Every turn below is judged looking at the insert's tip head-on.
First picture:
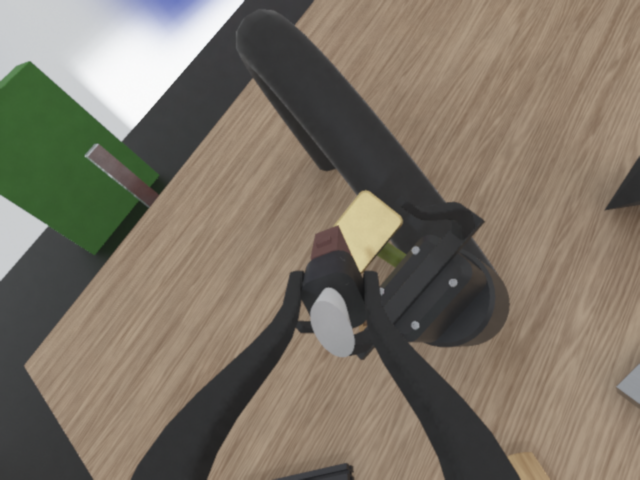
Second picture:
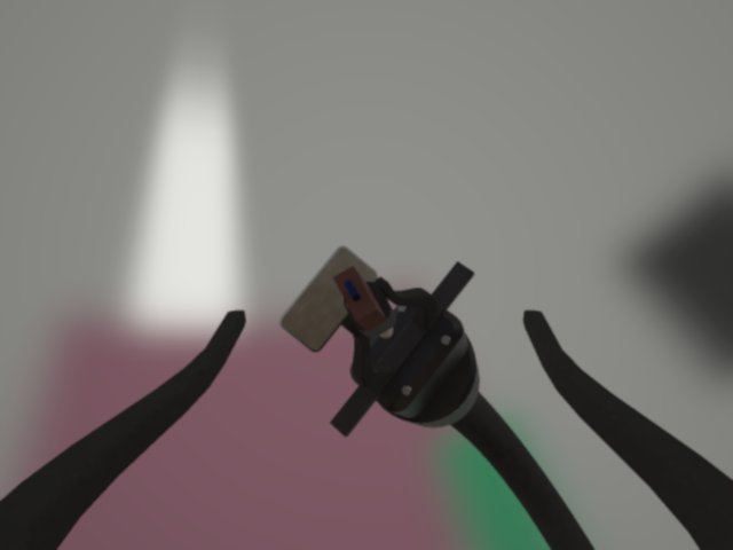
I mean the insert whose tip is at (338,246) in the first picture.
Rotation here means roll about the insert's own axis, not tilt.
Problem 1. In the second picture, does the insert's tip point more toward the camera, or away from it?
toward
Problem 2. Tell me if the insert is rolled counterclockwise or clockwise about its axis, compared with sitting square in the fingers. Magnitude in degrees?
clockwise, 22.4 degrees
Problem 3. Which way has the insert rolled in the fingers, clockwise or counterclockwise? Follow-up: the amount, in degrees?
clockwise, 22.4 degrees
